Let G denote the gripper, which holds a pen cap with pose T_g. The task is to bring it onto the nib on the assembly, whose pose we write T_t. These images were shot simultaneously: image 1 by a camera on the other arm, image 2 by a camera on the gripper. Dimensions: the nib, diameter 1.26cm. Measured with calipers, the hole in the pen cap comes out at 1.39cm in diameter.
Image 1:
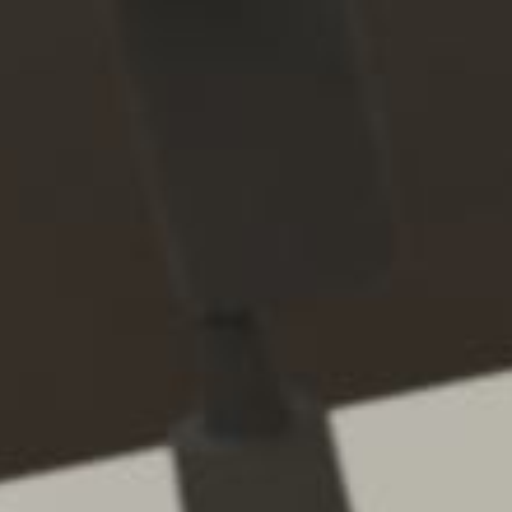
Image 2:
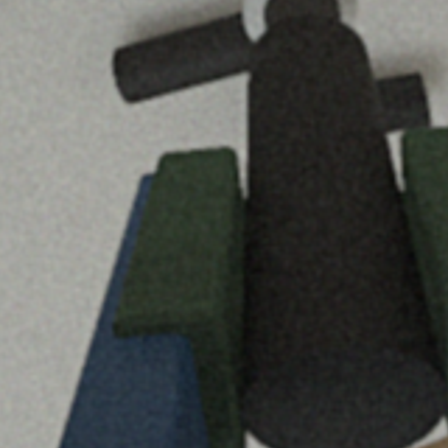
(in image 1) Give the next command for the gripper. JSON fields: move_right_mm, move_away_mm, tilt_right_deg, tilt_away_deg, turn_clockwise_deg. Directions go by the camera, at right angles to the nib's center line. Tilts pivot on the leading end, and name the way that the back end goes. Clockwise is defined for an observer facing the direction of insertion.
{"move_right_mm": -5.1, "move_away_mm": 1.3, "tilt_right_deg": 3, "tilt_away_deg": -2, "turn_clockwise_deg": 0}

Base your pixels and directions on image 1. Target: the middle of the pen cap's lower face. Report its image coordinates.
(295, 274)

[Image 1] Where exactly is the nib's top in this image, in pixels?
(226, 316)

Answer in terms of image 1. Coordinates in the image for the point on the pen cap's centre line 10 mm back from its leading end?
(258, 127)

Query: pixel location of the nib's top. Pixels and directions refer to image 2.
(311, 85)

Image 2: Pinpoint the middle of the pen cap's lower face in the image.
(308, 63)

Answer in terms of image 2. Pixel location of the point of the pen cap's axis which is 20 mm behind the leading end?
(320, 182)

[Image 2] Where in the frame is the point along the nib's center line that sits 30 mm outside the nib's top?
(336, 269)

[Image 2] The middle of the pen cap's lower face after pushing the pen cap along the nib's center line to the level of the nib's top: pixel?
(306, 52)

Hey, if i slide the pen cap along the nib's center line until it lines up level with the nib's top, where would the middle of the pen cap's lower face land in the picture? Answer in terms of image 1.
(301, 309)

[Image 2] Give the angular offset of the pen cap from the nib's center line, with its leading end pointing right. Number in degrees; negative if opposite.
+1
